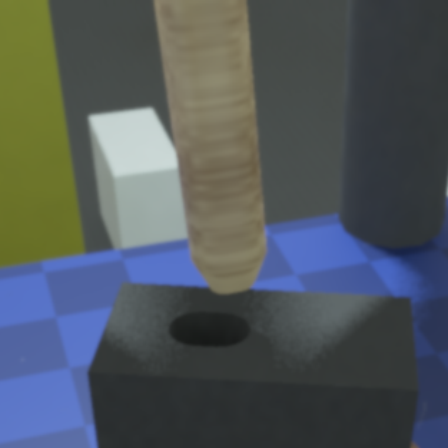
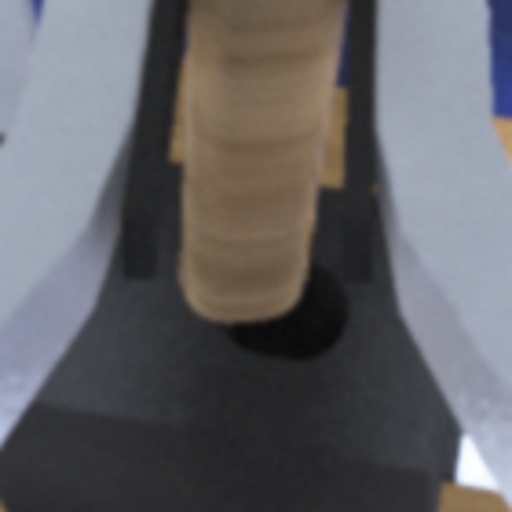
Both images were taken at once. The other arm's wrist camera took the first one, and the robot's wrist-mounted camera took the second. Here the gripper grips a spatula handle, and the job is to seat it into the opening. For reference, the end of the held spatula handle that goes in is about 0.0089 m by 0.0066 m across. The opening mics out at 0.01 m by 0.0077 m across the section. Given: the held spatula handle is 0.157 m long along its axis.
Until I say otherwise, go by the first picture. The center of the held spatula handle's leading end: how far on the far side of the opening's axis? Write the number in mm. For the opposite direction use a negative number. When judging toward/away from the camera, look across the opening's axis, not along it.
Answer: 0.9
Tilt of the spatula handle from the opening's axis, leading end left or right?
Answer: Right
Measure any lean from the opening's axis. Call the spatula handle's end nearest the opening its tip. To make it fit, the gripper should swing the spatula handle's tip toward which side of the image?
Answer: Left
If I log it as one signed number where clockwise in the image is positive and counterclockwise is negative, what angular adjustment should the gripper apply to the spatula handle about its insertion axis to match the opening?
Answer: 17°
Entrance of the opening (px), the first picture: [209, 329]
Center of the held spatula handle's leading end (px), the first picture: [232, 283]
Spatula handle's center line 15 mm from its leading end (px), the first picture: [218, 164]
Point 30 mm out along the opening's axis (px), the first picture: [201, 79]
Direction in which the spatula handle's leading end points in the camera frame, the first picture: [0.06, 0.77, 0.64]
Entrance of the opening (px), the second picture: [283, 308]
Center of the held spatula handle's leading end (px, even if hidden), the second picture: [241, 293]
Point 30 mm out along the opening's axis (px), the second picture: [264, 160]
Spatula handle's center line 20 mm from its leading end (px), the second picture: [250, 193]
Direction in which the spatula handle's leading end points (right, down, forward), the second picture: [-0.04, 0.52, 0.85]
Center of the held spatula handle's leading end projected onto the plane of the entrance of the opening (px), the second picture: [245, 318]
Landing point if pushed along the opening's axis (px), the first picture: [232, 324]
